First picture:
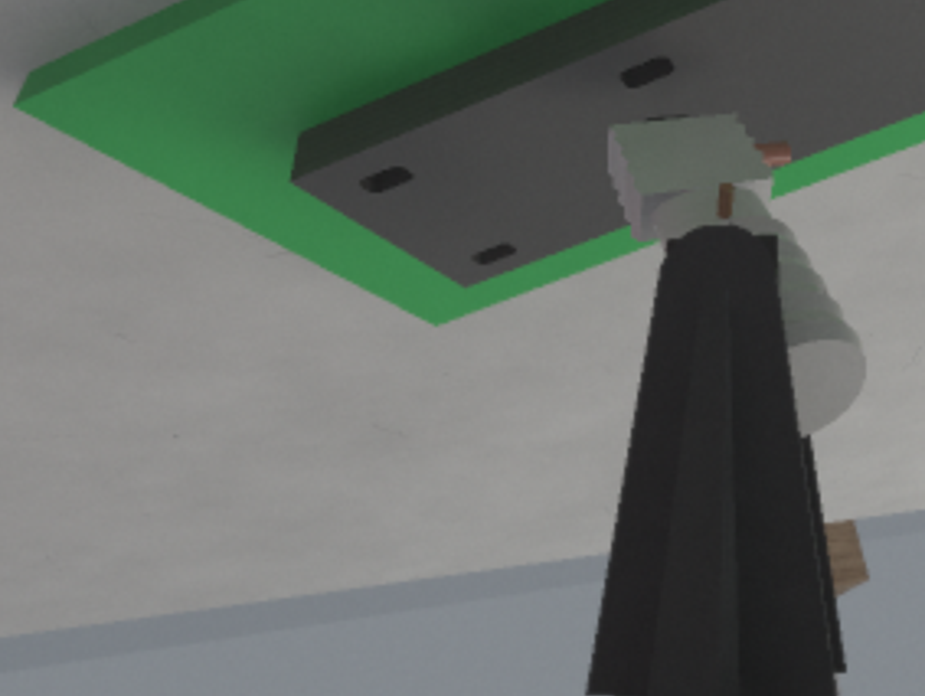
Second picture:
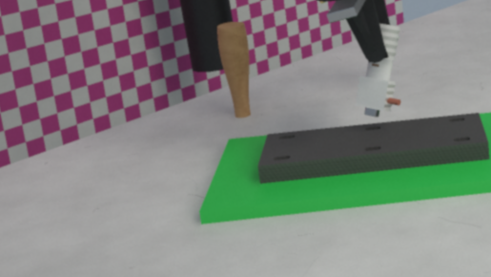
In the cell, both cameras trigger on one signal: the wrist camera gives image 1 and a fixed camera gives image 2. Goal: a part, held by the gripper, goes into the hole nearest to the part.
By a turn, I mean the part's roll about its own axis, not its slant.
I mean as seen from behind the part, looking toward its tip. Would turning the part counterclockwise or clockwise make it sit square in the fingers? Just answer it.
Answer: counterclockwise
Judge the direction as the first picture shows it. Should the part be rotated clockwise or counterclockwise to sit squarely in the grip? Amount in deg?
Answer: counterclockwise, 24°
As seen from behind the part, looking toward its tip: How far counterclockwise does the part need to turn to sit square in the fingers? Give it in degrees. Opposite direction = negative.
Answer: 24
